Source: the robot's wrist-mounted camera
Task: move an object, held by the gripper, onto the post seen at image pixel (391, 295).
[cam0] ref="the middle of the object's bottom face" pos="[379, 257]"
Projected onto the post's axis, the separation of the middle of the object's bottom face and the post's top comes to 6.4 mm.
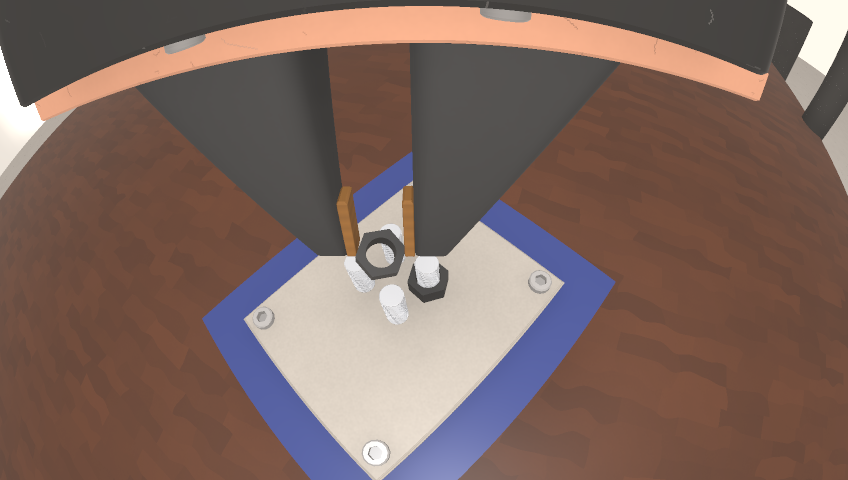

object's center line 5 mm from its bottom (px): [381, 252]
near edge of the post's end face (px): [394, 305]
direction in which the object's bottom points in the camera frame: [-0.17, 0.26, 0.95]
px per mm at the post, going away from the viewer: 3.9
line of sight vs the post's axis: 26°
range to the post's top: 8.2 cm
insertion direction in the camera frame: [0.06, 0.55, 0.83]
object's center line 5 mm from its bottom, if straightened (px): [376, 245]
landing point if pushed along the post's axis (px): [384, 271]
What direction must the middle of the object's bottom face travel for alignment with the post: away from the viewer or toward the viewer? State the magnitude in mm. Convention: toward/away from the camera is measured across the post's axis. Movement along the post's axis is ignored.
6.7 mm toward
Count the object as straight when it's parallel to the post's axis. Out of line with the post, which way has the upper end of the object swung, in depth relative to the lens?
Toward the lens
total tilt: 23°
